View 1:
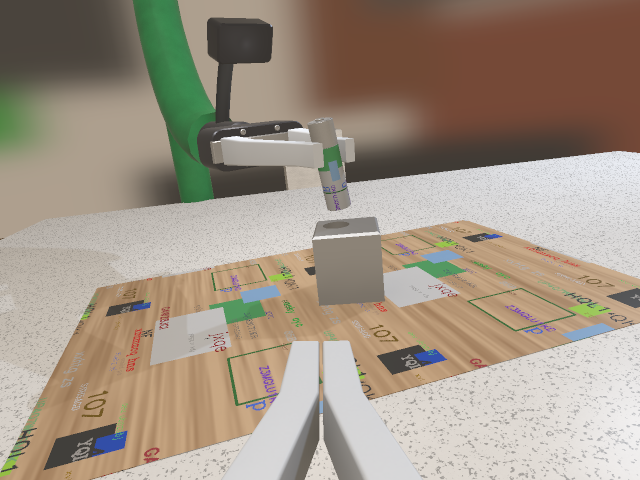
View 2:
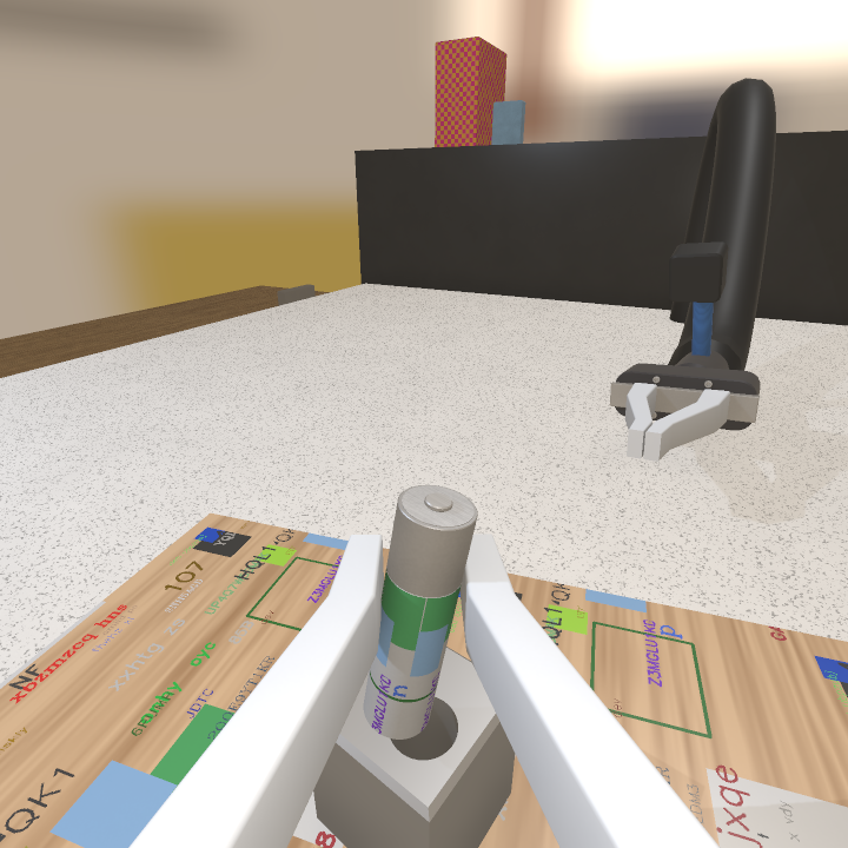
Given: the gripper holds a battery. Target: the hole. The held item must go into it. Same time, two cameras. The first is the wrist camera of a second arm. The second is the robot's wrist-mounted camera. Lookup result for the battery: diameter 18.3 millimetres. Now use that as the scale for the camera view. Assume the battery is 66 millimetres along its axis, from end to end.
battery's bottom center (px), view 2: (396, 708)

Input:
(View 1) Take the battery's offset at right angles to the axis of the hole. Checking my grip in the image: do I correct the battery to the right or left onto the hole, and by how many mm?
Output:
Left, 4 mm

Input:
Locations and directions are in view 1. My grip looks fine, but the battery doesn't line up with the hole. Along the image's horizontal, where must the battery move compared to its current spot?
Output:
To the left of it.
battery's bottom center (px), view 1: (339, 206)

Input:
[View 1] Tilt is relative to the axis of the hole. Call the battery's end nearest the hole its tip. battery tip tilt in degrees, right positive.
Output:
7

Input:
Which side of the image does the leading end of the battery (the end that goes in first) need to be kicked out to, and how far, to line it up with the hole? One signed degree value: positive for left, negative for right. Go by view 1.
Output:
7°
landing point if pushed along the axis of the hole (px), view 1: (340, 222)
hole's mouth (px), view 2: (423, 725)
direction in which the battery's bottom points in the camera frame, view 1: [0.22, 0.90, 0.38]
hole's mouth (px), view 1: (336, 225)
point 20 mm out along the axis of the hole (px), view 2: (423, 675)
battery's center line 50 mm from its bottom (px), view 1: (324, 141)
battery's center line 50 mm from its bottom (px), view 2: (427, 559)

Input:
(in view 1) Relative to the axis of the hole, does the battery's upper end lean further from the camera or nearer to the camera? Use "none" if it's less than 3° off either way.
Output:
nearer

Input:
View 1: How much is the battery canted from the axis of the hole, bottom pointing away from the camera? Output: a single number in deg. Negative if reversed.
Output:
6

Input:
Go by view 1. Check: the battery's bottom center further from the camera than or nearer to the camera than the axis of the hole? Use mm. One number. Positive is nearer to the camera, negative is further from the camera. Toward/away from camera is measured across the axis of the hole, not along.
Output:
-7

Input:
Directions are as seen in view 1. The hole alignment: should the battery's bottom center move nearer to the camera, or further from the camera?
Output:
nearer
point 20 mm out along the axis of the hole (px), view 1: (333, 198)
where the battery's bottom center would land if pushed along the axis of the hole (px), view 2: (397, 738)
